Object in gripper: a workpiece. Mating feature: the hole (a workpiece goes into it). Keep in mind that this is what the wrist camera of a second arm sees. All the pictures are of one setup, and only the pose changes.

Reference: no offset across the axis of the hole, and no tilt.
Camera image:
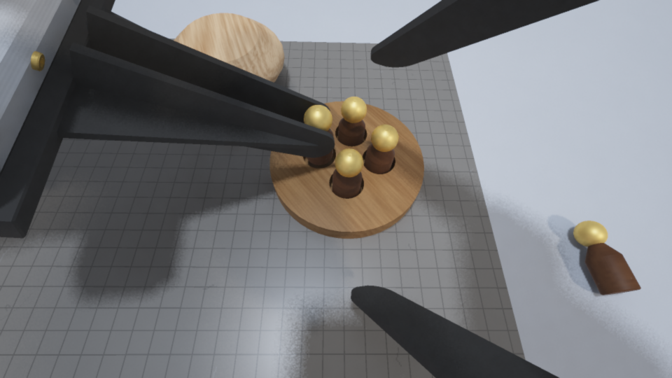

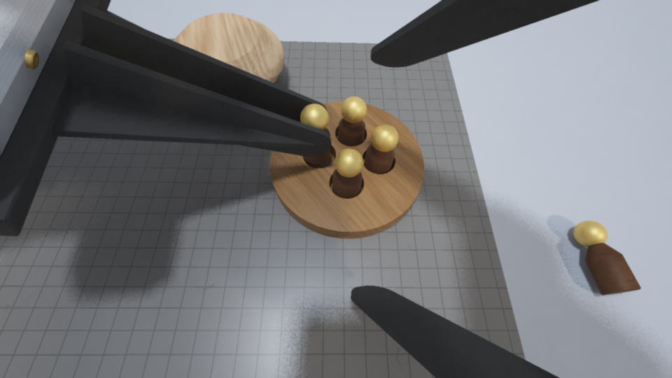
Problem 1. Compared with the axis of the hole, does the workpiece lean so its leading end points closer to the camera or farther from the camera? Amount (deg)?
0.0°

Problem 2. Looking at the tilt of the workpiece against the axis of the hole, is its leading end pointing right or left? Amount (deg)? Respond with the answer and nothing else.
0.0°
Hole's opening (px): (319, 154)
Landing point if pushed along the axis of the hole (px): (316, 153)

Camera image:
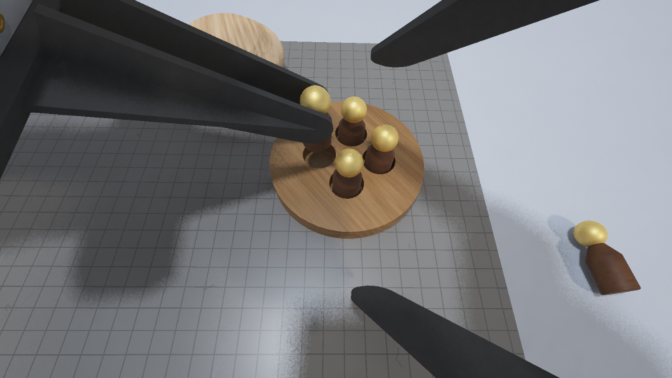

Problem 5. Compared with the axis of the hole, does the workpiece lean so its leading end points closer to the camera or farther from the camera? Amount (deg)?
Farther, 0.2°

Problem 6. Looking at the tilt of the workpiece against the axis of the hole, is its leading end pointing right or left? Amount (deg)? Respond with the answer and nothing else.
0.0°
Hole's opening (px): (319, 154)
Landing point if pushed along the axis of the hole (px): (317, 153)

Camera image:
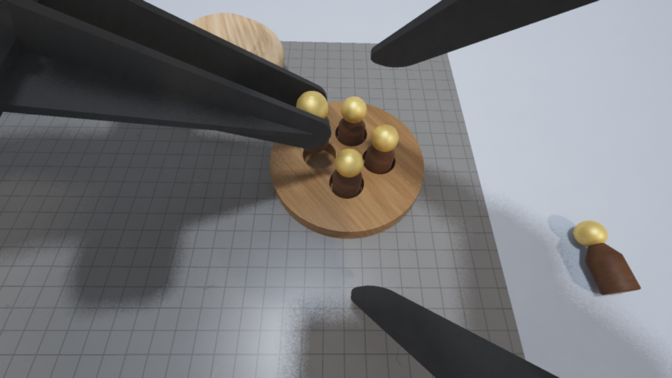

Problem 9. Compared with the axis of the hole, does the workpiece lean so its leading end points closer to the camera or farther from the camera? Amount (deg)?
Farther, 9.1°
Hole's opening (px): (319, 154)
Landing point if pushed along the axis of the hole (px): (315, 156)

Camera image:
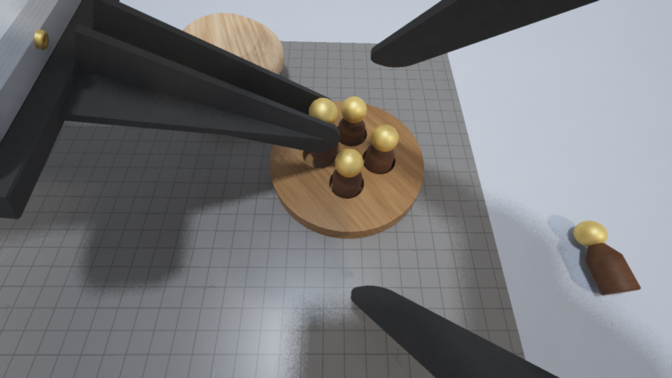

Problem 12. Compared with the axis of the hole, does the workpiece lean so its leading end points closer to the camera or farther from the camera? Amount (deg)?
Closer, 2.8°

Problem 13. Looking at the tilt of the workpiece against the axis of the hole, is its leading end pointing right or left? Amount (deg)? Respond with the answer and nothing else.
Right, 0.2°
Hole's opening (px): (319, 154)
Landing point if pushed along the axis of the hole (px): (323, 154)

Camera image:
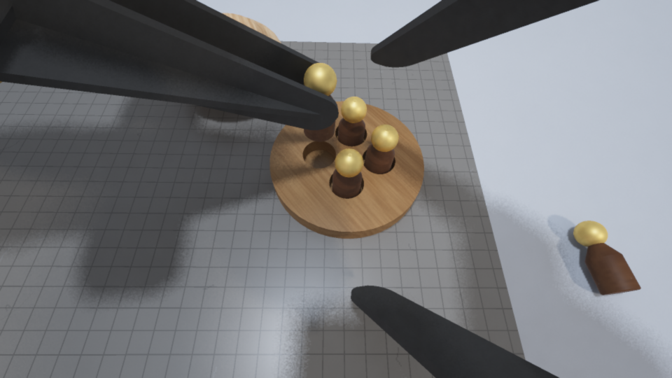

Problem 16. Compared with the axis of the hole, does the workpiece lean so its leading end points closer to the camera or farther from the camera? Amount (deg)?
Closer, 6.0°

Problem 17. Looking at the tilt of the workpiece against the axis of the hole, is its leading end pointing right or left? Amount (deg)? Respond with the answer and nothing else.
Left, 2.3°
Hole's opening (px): (319, 154)
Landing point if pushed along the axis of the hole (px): (320, 156)
